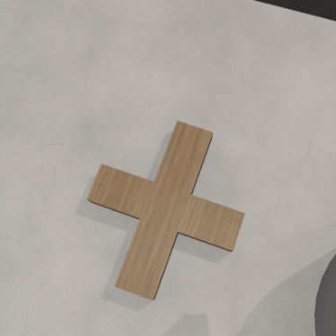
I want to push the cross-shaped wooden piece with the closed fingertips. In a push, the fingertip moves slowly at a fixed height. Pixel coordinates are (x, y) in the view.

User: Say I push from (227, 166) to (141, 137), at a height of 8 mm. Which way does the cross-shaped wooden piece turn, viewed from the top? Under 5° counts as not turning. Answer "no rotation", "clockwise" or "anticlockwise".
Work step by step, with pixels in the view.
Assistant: In the view, it goes mostly left.
The center of mass is at (166, 207).
The push's line passes above the center of mass.
Pushing left, above the center of mass, turns it counterclockwise.
Answer: anticlockwise
